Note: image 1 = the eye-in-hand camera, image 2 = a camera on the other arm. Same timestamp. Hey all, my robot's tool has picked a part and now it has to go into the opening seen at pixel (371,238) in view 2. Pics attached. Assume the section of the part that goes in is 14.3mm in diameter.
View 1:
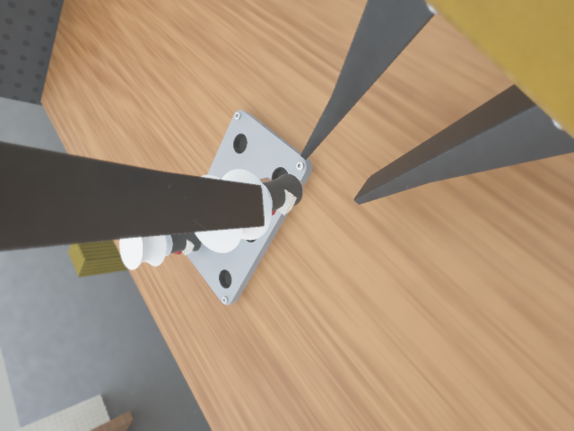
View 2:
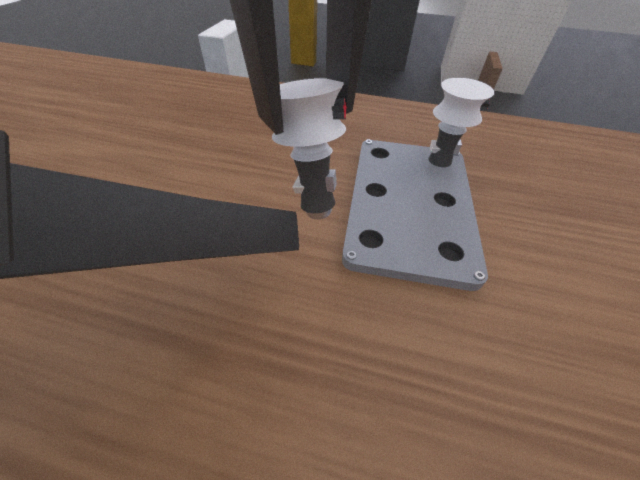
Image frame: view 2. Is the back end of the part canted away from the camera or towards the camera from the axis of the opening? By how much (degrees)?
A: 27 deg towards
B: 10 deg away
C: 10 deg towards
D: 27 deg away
B
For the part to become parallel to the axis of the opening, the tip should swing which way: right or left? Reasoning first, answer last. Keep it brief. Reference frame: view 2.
Tip at (319, 213)
50 mm back along its center line: (307, 120)
If it were straight, that would be at (322, 128)
The difference has a component of 17.9 px left
At about 2.26 px/mm, that's 17.9 / 2.26 = 7.9 mm
Its back end leans asin(7.9 / 50) = 9° that way, so its tip points right
=> Left
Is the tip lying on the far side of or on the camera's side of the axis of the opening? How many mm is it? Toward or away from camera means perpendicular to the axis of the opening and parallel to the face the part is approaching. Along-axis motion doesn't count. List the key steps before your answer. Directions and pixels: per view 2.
View 2: tip at (319, 213), opening at (371, 238)
View 1: tip at (294, 188), opening at (279, 178)
Let g be the gap along the axis, d the offset away from view 2's camera, and s the offset to the right in view 2
s ≈ -32.0 mm
In view 2 it looks 7.5 mm out along the axis: 0.68 g + 0.73 d + 0.09 s = 7.5
In view 1 it looks 4.9 mm across the axis (down is positive): 0.9 d - 0.44 s = 4.9
Solving: g = 26.2 mm, d = -10.2 mm
=> Camera's side, 10.2 mm
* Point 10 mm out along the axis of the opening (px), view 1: (270, 177)
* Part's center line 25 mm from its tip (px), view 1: (268, 197)
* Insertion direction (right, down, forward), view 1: [0.61, -0.02, 0.79]
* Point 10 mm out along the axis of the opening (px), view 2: (373, 227)
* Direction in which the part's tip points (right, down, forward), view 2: [0.11, 0.78, 0.61]
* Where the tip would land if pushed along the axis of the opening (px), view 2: (318, 244)
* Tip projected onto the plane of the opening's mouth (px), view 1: (318, 190)
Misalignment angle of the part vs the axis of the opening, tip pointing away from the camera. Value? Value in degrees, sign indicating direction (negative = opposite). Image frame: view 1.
+4
